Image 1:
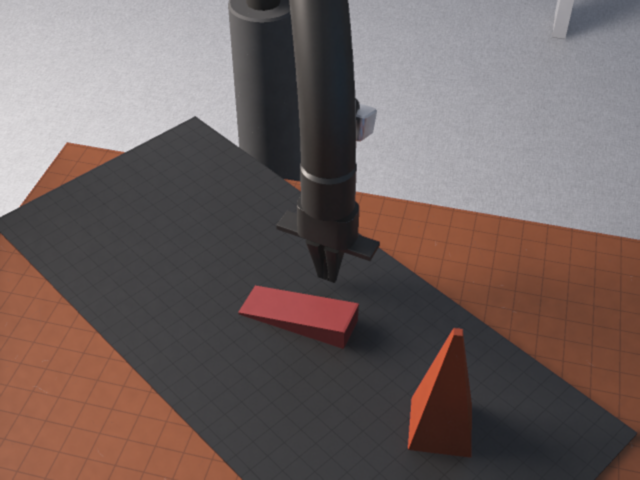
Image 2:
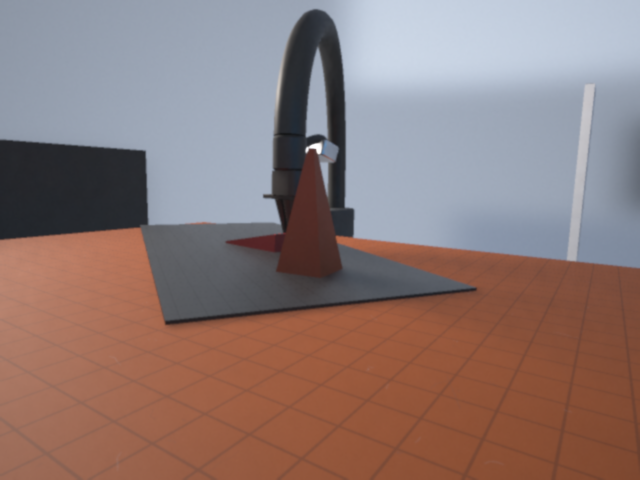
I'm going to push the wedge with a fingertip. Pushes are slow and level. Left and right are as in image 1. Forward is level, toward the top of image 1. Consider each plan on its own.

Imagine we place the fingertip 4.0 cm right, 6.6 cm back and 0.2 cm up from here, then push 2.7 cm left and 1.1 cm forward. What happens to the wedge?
It slides along with almost no turn.

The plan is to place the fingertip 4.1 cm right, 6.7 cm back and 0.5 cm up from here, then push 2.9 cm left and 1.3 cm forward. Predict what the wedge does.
It slides along with almost no turn.

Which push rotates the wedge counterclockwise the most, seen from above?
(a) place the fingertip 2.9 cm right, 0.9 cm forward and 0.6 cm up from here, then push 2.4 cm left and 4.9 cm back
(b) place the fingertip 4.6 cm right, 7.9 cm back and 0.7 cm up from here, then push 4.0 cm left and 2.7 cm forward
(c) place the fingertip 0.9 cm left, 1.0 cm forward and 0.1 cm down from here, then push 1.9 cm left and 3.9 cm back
(c)

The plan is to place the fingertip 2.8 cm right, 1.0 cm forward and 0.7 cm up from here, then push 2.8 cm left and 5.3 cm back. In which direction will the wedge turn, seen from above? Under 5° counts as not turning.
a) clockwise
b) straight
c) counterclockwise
a

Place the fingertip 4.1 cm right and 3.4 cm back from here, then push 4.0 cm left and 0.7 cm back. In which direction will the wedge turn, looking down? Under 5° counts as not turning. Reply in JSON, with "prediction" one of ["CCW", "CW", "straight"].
{"prediction": "CW"}

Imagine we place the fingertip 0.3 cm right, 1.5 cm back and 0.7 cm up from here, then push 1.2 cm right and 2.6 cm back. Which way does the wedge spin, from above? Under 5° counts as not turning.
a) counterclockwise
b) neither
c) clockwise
c

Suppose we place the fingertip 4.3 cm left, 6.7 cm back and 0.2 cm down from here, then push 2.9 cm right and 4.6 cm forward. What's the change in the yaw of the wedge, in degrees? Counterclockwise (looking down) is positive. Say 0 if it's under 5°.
-35

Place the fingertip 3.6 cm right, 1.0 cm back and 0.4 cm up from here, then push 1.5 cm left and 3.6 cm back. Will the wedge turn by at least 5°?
Yes

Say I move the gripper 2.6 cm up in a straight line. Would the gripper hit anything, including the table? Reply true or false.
false

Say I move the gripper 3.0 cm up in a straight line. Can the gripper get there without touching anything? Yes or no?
Yes
